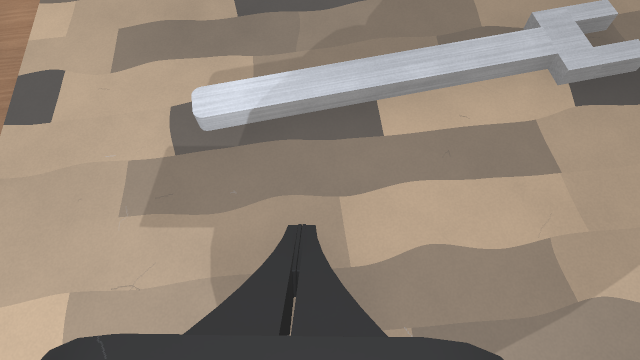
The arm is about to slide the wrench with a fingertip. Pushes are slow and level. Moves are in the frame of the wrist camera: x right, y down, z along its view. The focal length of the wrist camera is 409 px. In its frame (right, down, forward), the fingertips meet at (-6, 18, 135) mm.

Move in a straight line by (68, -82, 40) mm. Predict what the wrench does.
It slides along with almost no turn.

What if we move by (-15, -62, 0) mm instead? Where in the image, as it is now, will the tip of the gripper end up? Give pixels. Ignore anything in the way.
(256, 49)
